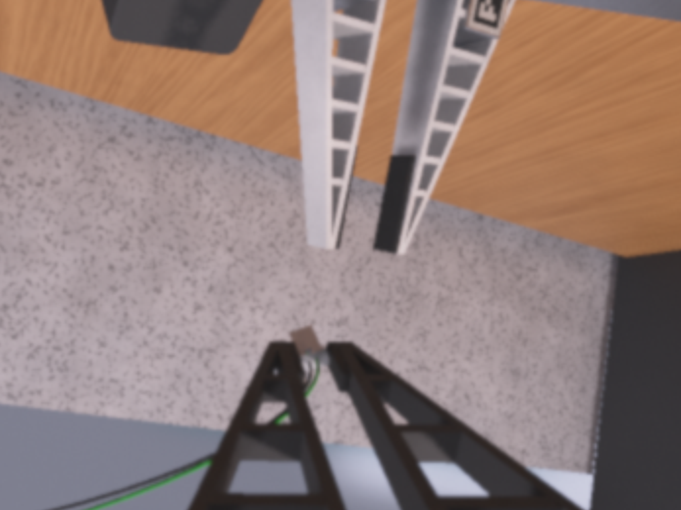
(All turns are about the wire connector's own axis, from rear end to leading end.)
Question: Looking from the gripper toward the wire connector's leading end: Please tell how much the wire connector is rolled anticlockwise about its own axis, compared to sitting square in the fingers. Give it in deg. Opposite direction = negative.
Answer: 22
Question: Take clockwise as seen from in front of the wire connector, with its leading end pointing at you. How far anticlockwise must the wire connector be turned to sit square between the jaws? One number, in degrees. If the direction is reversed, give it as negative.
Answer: 22
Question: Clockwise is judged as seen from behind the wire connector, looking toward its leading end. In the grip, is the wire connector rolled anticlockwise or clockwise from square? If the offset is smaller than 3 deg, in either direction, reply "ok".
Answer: Anticlockwise
